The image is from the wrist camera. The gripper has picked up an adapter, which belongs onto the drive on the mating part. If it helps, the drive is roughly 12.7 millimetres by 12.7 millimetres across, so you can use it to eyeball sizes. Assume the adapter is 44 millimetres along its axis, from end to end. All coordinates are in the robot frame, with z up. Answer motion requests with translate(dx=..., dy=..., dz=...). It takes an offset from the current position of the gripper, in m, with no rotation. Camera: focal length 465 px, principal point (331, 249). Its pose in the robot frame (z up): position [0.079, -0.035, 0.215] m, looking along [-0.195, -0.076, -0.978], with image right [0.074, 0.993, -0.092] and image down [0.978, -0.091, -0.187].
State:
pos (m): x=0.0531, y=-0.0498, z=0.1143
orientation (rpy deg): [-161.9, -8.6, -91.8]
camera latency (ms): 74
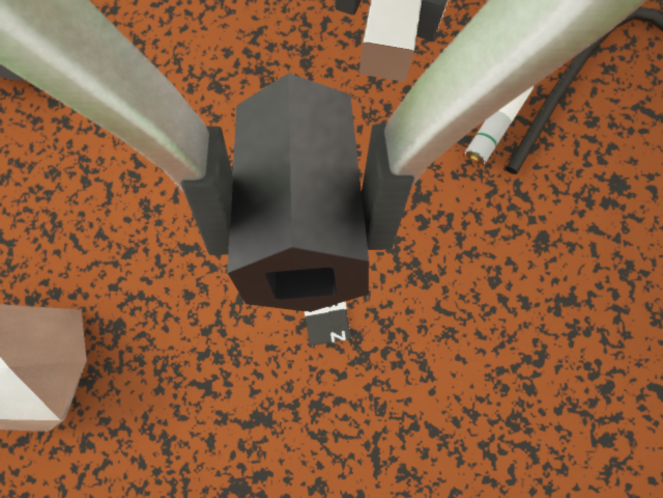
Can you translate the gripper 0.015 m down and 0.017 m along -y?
translate(dx=0.0000, dy=-0.0170, dz=-0.0150)
